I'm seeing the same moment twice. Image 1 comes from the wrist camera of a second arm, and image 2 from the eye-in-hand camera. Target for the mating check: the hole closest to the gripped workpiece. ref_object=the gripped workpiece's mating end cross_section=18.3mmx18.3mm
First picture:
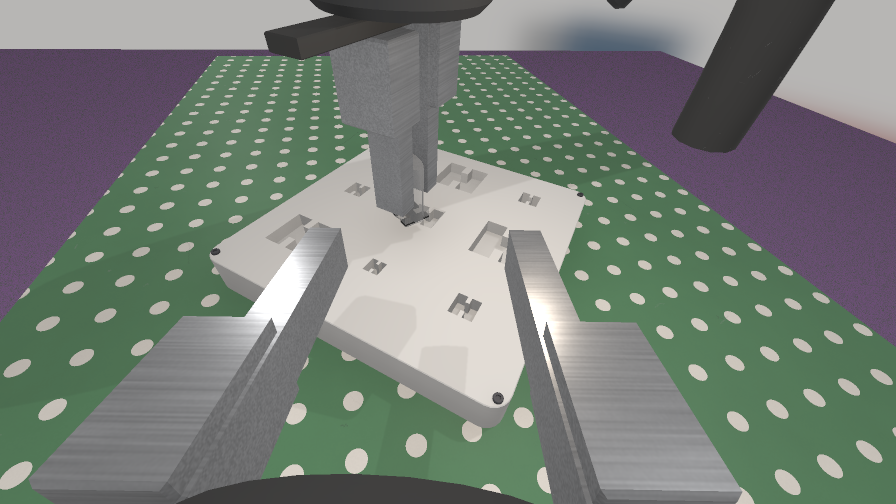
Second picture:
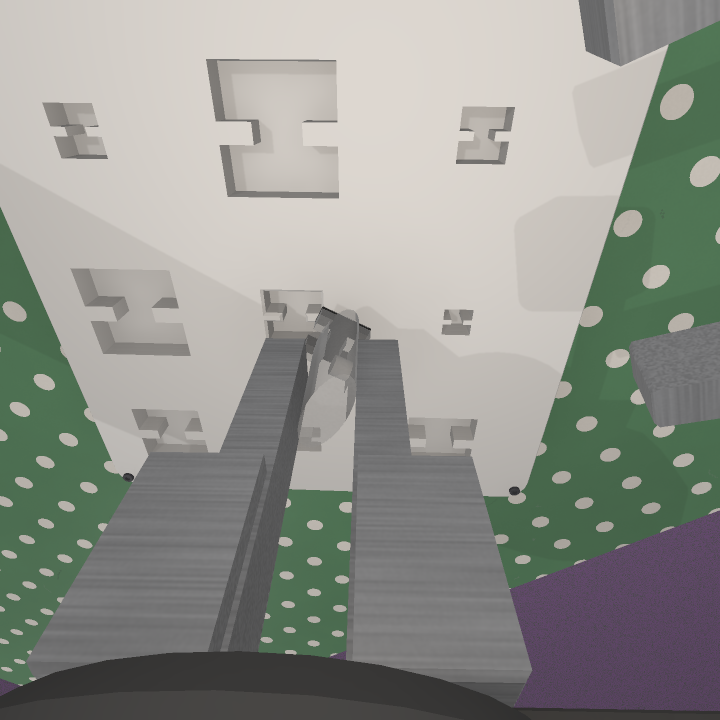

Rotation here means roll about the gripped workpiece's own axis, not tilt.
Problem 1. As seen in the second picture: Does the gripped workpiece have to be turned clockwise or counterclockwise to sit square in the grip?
counterclockwise
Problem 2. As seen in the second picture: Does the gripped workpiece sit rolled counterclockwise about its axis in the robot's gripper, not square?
no
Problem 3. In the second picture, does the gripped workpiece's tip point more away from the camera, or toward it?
away
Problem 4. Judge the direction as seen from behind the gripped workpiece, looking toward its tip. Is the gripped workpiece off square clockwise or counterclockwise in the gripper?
clockwise
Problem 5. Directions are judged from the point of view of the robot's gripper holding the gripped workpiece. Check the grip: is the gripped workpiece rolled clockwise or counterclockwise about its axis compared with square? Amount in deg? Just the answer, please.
27 degrees clockwise
